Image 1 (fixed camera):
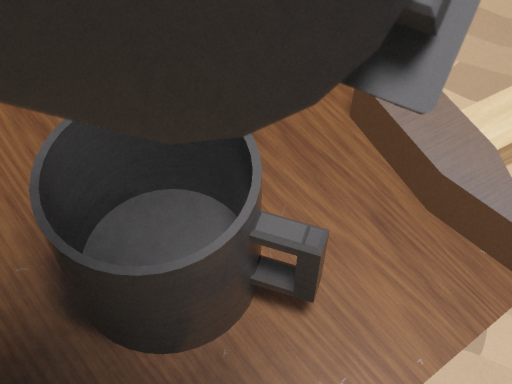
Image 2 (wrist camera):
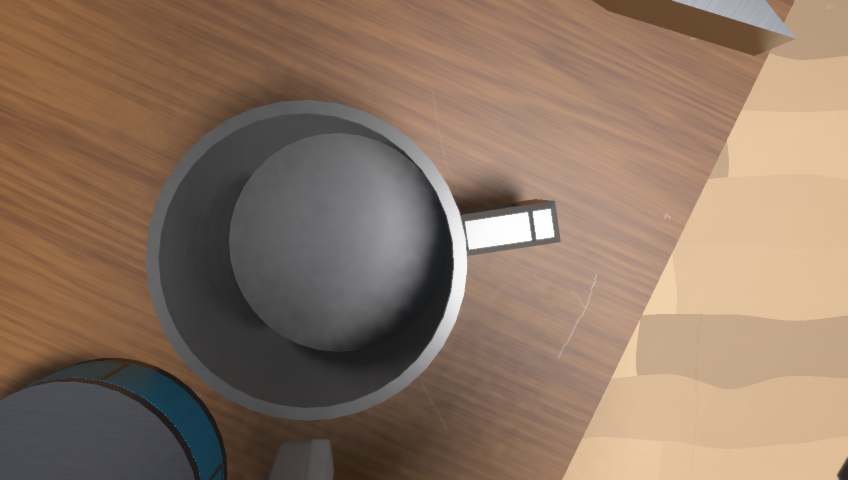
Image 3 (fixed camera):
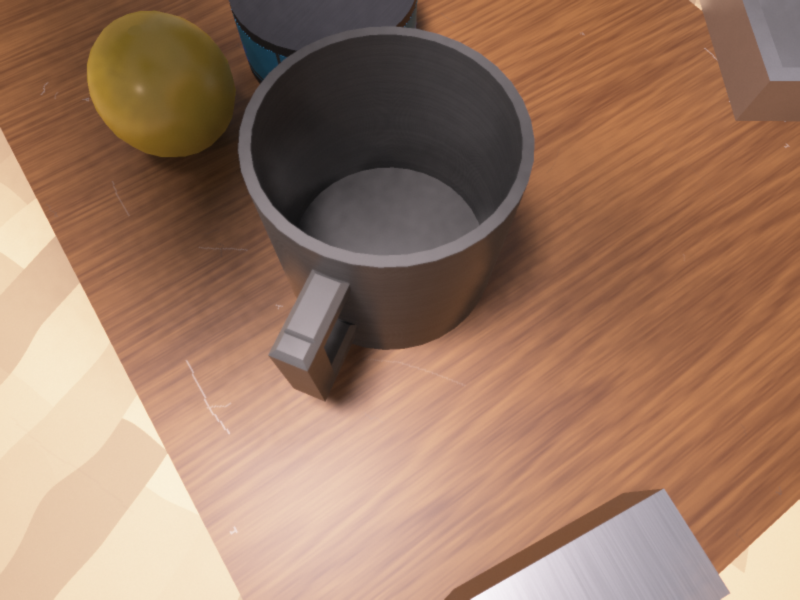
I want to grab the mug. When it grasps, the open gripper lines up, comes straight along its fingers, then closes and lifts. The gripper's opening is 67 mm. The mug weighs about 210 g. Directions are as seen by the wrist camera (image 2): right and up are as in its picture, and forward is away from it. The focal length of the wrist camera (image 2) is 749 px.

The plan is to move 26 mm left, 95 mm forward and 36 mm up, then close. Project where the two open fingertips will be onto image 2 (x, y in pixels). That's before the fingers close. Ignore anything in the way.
[278, 210] and [537, 212]

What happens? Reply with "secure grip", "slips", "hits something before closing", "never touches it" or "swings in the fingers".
never touches it

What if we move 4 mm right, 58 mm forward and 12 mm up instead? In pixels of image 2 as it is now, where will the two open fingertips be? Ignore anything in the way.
[387, 318] and [708, 320]

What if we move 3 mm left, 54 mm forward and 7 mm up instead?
[347, 345] and [678, 347]

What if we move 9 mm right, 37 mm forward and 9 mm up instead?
[407, 342] and [778, 345]

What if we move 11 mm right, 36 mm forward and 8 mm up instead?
[416, 352] and [791, 354]

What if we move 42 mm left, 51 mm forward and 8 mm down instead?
[154, 422] and [490, 425]
